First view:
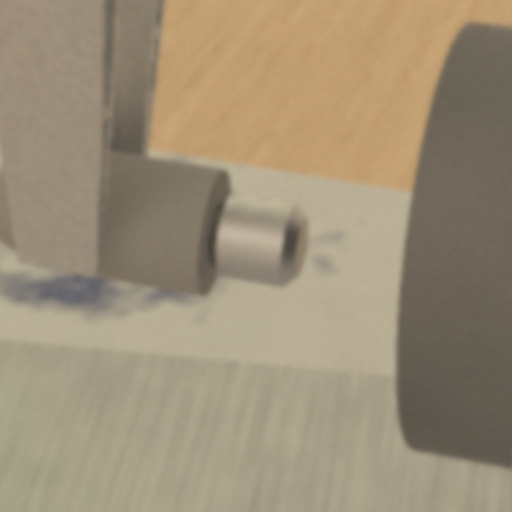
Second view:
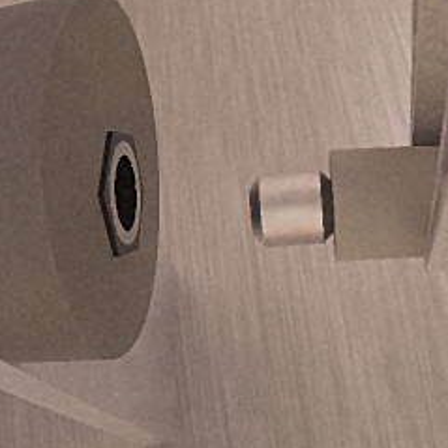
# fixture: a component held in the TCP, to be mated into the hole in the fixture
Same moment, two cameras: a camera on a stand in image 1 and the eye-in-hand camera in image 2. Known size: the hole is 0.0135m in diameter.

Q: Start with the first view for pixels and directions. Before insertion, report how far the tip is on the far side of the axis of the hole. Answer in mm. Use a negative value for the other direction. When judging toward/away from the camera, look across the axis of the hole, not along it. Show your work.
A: The first view: tip at x=302, y=247, hole at x=438, y=244
The second view: tip at x=252, y=211, hole at x=126, y=193
Let g be the gap along the axis, d the offset away from the first view's camera, and s the offset downward in the first view
s ≈ 3.7 mm
In the first view it looks 20.7 mm out along the axis: 0.99 g - 0.16 d = 20.7
In the second view it looks 4.7 mm across the axis (down is positive): 1.0 d - 0.03 s = 4.7
Solving: g = 21.7 mm, d = 4.8 mm
Final answer: 4.8

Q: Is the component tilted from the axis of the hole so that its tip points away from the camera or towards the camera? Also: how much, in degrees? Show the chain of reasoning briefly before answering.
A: Tip at x=302, y=247
30 mm back along its center line: x=116, y=216
If it were straight, that would be at x=119, y=218
The difference has a component of 2.7 px towards the camera
At about 1.91 px/mm, that's 2.7 / 1.91 = 1.4 mm
Its back end leans asin(1.4 / 30) = 3° that way, so its tip points away from the camera
Final answer: 3 degrees away
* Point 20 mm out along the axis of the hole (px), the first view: x=309, y=224
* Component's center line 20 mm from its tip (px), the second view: x=366, y=204
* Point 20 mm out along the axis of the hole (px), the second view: x=239, y=185
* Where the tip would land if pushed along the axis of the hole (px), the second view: x=133, y=218
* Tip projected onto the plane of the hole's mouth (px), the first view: x=440, y=269
